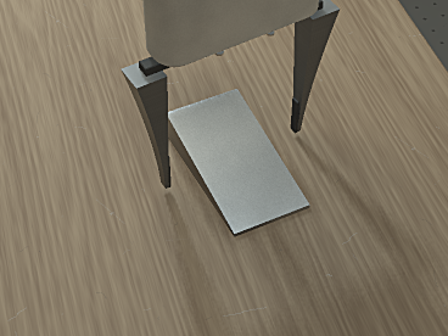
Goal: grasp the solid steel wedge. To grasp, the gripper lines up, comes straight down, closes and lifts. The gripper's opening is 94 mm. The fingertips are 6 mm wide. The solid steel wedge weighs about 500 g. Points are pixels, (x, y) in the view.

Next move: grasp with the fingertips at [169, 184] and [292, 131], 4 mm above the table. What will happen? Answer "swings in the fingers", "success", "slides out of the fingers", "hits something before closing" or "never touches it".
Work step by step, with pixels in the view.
Way in: clear.
The fingers overlap it by 10 mm from their tips.
Width at the pads: 52 mm
Once gripped, the pads press on it head-on.
Weight: about 500 g
Center of mass: [226, 150], 5 mm horizontally from the middle of where it's gripped
The pads can hold that.
Answer: success
